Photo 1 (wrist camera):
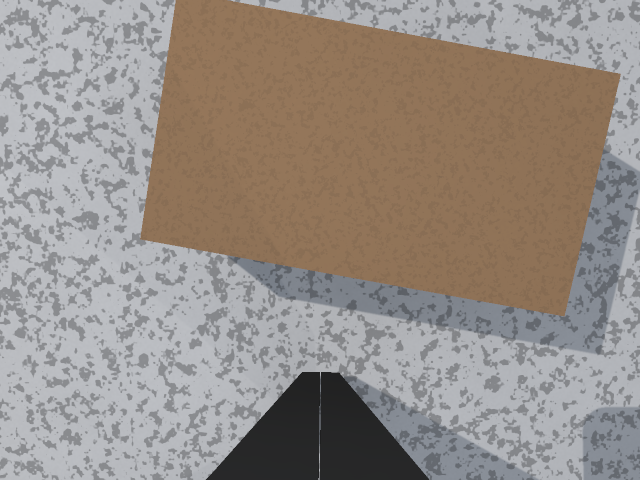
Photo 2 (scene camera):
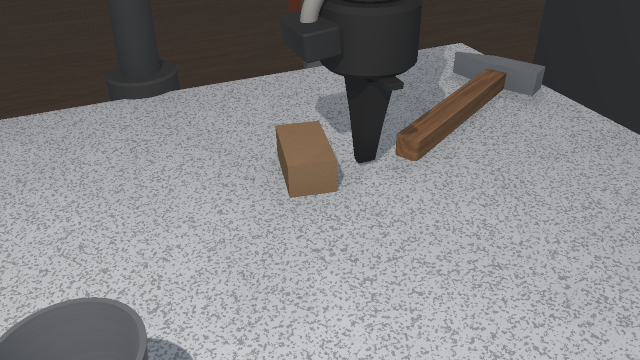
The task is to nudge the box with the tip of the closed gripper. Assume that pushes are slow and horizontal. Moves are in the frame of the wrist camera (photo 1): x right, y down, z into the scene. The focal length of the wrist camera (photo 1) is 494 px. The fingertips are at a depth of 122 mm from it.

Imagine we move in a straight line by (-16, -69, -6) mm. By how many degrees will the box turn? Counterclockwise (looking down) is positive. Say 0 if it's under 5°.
-41

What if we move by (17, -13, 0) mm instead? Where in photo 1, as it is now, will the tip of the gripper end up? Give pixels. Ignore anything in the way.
(389, 353)
